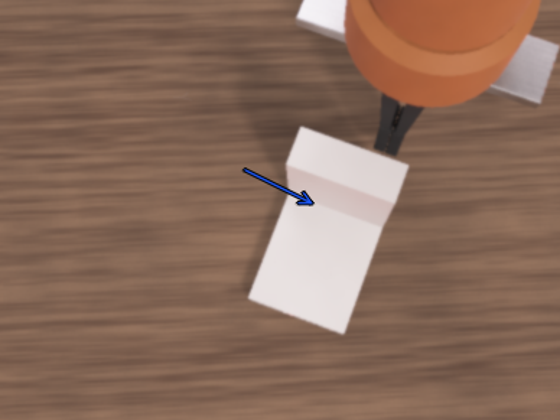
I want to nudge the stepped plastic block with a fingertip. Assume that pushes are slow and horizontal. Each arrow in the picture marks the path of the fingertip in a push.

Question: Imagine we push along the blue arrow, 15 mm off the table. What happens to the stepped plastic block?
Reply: It slides along with almost no turn.
